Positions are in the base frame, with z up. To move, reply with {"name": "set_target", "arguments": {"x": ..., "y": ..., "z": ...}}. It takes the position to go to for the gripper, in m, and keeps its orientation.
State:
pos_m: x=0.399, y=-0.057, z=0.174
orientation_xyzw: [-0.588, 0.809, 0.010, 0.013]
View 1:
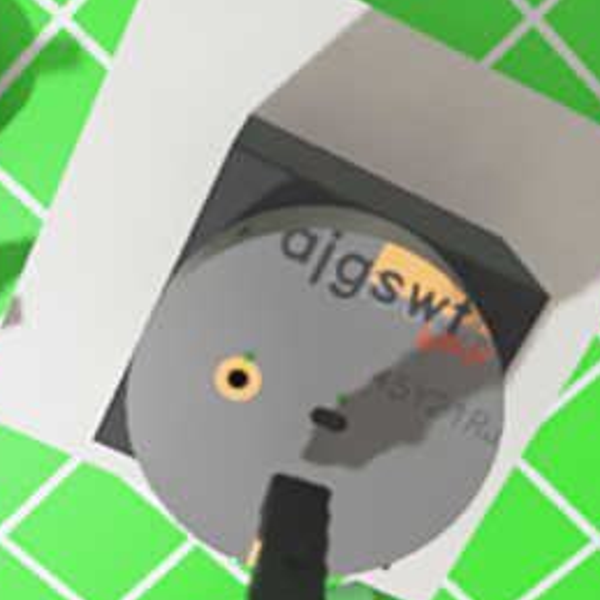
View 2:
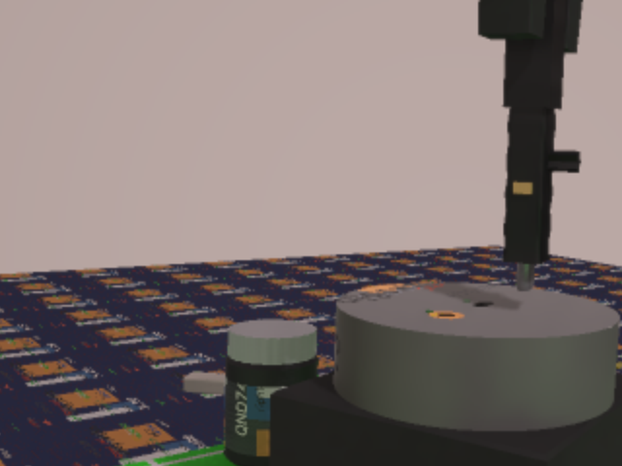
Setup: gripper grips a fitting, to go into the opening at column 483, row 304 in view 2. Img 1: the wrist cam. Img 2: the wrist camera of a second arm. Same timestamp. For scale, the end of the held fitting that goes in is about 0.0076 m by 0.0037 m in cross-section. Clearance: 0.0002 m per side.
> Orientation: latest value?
[-0.588, 0.809, 0.010, 0.013]
